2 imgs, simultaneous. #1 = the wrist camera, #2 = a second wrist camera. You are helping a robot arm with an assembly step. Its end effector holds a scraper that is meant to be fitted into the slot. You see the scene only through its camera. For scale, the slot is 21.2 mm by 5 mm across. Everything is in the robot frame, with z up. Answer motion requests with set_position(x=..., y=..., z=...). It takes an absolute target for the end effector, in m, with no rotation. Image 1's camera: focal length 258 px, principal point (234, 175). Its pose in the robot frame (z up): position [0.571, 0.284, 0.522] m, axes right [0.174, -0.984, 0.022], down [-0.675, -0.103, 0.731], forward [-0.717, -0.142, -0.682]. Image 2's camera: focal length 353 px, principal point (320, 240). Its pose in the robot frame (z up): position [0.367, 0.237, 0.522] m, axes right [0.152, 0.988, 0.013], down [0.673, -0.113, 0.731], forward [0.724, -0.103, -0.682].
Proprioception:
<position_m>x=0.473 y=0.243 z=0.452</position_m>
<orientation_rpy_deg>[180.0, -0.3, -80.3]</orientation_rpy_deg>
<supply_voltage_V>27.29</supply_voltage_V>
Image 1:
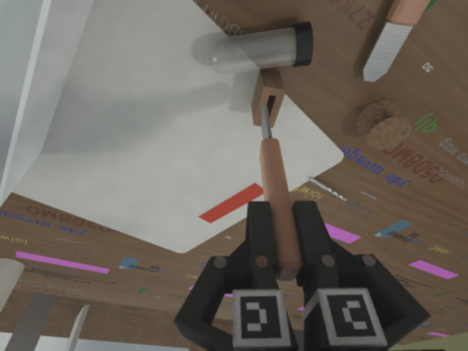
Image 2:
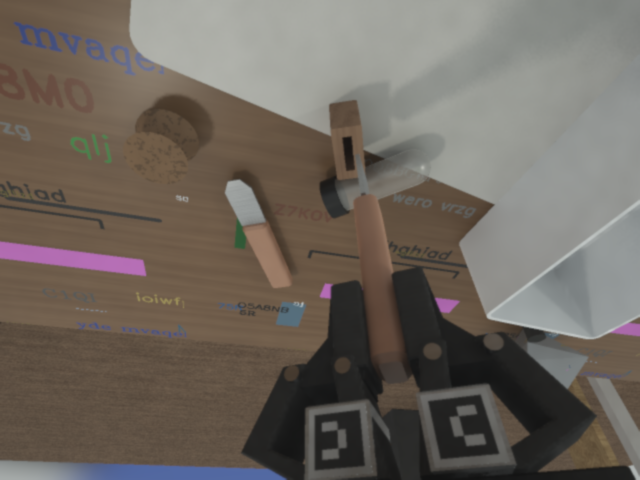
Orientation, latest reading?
[180.0, -0.3, -80.3]
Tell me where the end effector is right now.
x=0.473 y=0.243 z=0.452
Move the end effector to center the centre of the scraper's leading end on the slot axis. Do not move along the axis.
set_position(x=0.471, y=0.238, z=0.452)
